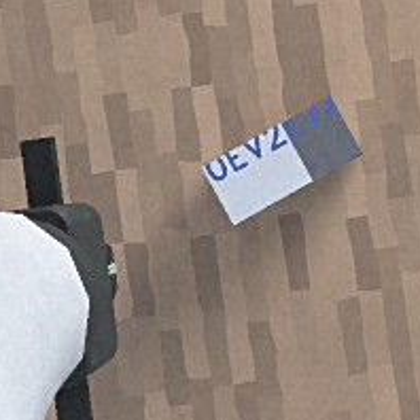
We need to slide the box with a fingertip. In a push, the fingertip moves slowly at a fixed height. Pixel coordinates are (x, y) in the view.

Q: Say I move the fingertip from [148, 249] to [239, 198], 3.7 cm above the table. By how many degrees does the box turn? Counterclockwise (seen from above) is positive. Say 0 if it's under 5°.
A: 0
